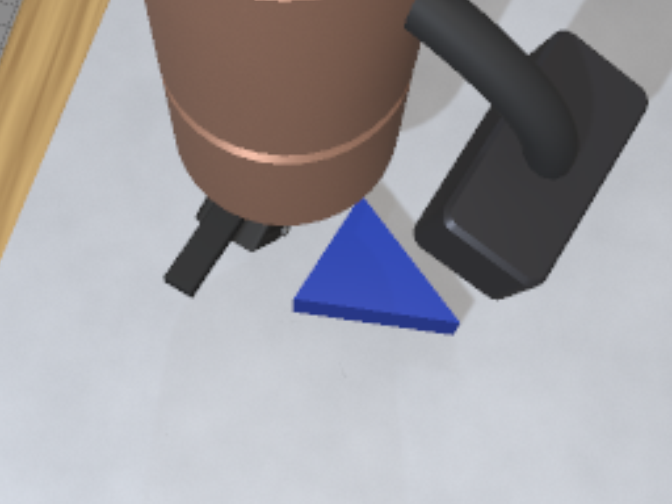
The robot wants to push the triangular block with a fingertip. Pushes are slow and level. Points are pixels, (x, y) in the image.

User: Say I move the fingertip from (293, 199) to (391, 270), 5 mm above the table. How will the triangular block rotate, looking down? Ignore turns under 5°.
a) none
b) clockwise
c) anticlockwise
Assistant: b
